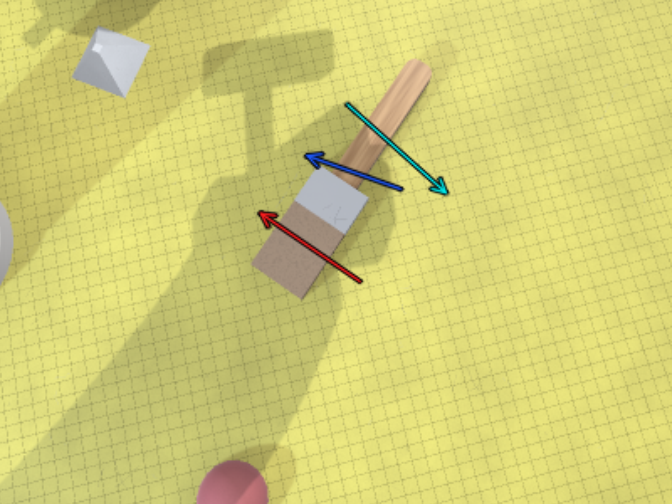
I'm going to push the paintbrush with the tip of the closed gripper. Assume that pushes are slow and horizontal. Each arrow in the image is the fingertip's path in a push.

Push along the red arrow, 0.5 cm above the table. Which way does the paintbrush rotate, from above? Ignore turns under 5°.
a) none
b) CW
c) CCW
b
